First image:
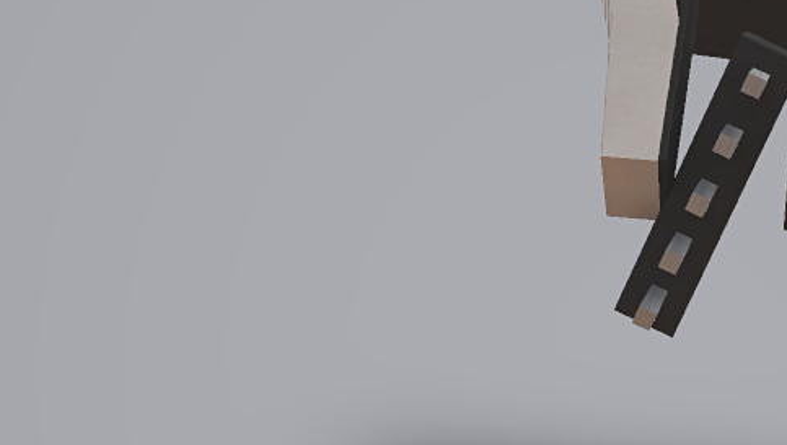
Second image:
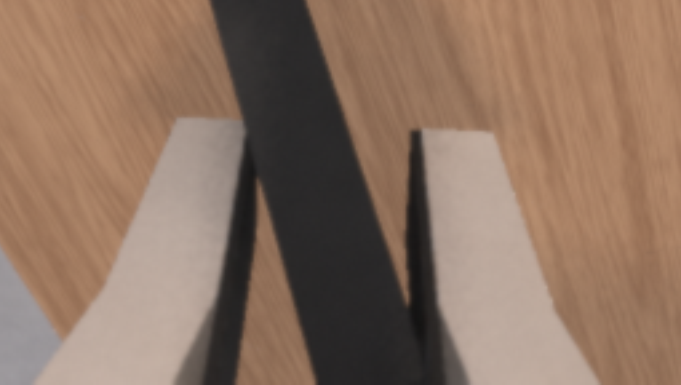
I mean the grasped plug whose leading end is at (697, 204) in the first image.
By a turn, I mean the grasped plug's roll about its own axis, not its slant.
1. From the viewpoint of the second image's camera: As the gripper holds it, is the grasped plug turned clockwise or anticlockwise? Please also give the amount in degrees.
21° anticlockwise
